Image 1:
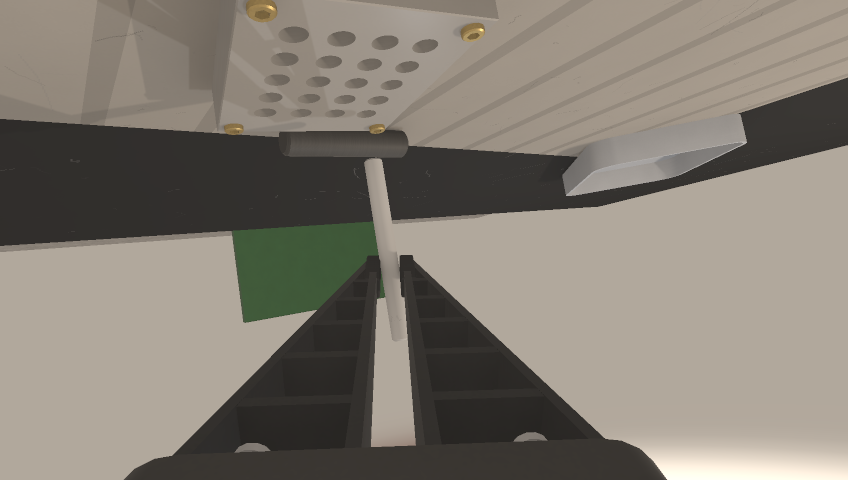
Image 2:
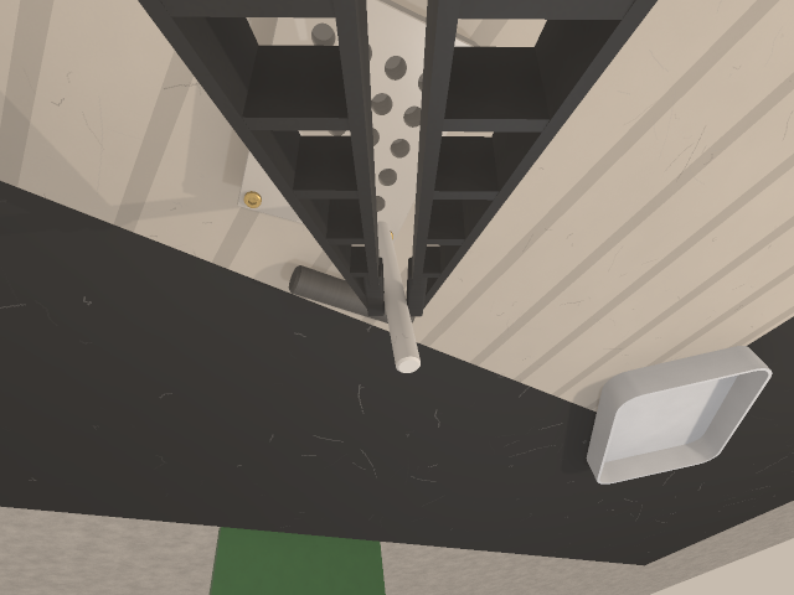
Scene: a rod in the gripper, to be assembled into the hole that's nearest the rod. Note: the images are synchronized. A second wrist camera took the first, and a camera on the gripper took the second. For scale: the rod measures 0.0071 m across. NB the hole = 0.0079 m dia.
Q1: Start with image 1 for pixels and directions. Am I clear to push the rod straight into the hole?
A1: Yes. It's lined up and straight, so push it straight in.
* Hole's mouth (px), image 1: (366, 114)
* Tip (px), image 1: (372, 159)
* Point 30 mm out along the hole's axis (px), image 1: (377, 187)
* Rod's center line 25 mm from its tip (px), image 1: (382, 222)
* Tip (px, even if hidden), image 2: (380, 227)
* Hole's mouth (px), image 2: (376, 203)
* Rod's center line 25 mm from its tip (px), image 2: (388, 266)
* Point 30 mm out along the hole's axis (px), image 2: (384, 244)
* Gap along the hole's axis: 18.7 mm
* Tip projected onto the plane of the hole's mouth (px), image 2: (375, 203)
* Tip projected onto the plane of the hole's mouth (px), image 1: (365, 114)
